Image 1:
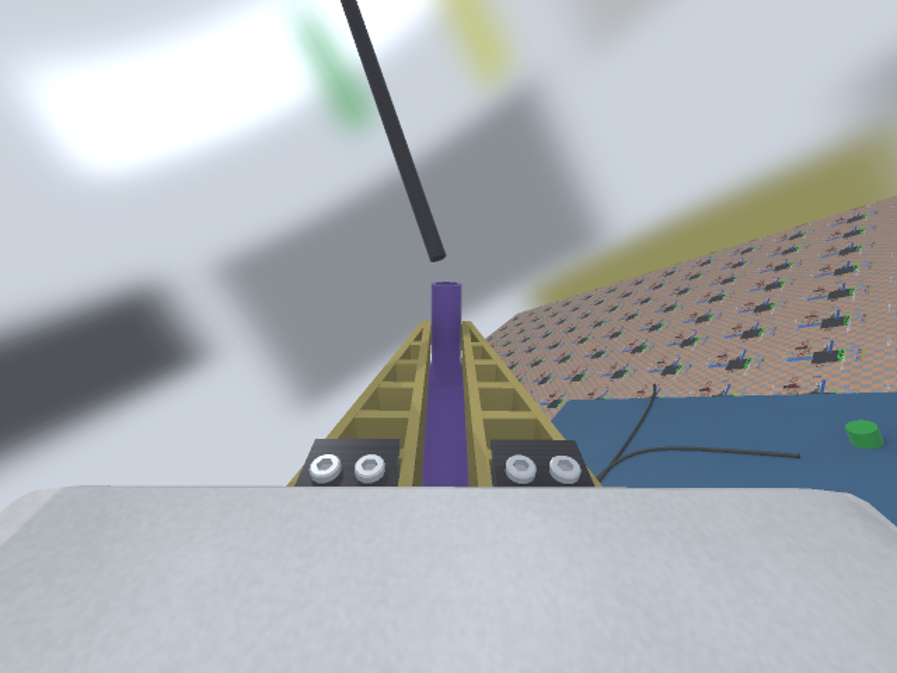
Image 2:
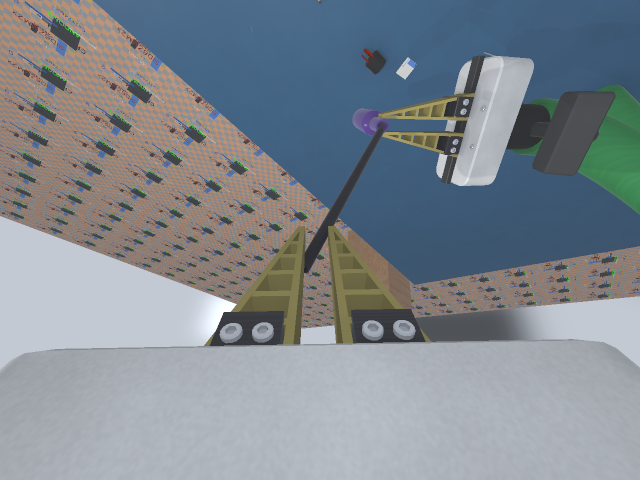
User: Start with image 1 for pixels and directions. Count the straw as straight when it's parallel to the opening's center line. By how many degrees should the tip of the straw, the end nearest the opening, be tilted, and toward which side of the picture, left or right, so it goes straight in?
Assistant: 19° to the left

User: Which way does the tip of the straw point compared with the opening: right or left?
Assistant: Right

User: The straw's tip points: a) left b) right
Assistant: b

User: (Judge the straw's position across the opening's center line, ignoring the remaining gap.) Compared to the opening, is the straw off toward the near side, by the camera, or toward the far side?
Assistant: Toward the far side, 3.3 mm.

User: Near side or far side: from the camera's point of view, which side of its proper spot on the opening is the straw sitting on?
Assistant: Far side

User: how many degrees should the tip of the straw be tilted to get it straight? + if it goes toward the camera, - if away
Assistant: -25°

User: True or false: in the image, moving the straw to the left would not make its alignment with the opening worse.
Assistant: False

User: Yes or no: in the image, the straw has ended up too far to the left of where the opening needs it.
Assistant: Yes
